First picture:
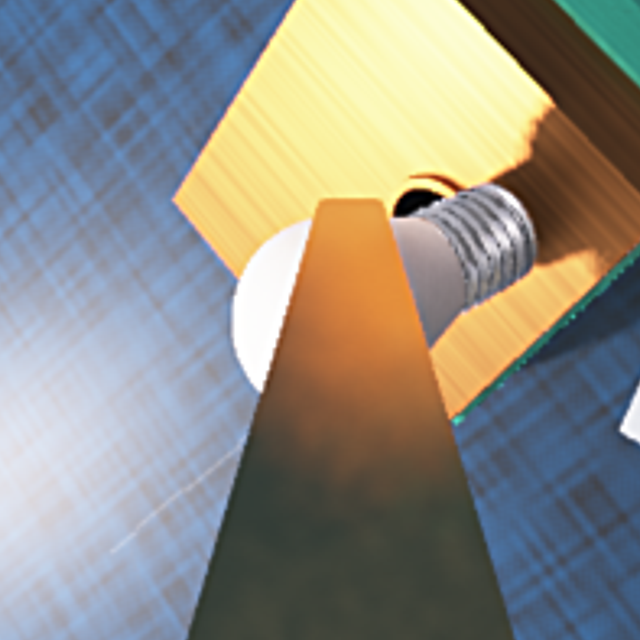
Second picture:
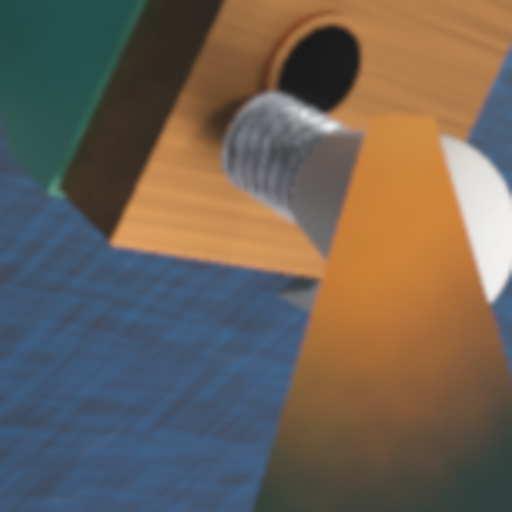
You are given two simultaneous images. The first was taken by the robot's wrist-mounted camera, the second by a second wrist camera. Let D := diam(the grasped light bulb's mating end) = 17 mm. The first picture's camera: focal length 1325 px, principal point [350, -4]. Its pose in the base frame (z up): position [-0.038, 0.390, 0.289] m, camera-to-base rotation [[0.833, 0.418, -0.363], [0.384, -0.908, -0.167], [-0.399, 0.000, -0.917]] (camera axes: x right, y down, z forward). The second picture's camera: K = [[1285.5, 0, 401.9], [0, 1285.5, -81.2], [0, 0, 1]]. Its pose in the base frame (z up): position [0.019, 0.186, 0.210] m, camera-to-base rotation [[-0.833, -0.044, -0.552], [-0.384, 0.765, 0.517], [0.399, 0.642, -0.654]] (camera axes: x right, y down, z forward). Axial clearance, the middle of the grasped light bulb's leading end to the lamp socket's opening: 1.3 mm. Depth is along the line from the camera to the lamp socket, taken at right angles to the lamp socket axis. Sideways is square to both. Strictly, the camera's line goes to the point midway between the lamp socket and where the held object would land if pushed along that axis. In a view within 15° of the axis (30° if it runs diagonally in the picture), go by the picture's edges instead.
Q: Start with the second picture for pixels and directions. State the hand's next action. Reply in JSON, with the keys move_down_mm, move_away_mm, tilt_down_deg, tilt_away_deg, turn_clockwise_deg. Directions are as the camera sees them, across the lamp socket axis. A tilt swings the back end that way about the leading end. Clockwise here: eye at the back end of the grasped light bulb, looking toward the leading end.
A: {"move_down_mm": -14.7, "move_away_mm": 4.2, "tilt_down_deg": 6, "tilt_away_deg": -7, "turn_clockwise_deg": 0}

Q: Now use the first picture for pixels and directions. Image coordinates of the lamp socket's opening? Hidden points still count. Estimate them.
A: [433, 235]

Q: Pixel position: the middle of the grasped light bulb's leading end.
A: [499, 231]

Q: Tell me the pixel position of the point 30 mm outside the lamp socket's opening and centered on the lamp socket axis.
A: [317, 319]

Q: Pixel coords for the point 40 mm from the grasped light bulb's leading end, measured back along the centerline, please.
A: [308, 331]

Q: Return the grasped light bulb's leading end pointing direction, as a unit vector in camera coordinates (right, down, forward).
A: [0.74, -0.24, 0.63]

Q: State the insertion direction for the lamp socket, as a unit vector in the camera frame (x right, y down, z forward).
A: [0.63, -0.29, 0.72]

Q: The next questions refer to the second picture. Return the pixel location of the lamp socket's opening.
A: [320, 72]

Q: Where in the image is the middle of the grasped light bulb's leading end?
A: [257, 138]

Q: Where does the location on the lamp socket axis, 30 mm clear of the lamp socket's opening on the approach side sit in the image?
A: [435, 149]

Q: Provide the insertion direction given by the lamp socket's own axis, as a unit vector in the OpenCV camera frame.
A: [-0.63, -0.30, 0.72]

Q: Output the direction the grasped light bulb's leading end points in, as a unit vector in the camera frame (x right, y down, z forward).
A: [-0.74, -0.28, 0.62]

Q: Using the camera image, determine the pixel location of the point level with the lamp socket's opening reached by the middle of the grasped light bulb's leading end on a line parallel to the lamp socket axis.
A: [253, 135]

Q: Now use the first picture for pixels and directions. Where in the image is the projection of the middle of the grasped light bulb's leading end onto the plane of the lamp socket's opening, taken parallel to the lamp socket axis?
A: [504, 227]

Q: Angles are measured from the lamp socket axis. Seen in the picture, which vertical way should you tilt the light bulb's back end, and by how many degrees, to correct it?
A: Down, 7.1°

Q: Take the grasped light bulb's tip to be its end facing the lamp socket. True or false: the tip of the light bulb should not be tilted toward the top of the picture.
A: False
